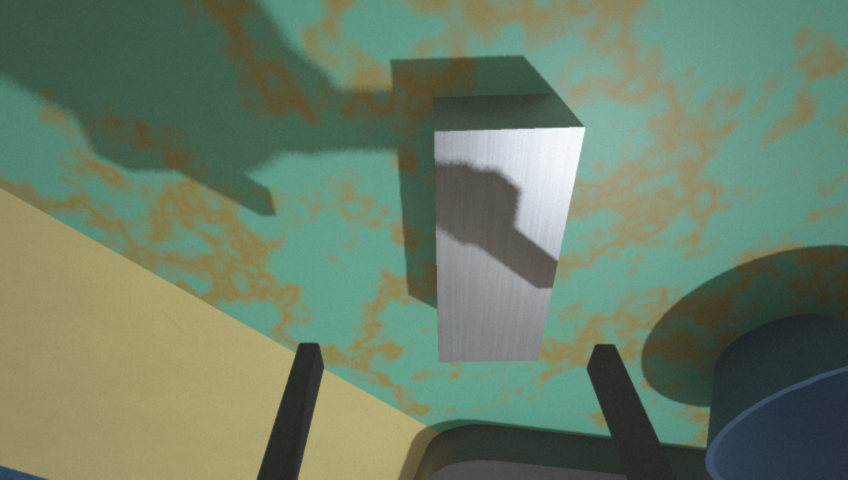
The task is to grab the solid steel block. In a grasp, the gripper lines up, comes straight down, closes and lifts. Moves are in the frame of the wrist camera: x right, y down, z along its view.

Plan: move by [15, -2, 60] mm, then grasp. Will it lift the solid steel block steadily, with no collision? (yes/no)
no
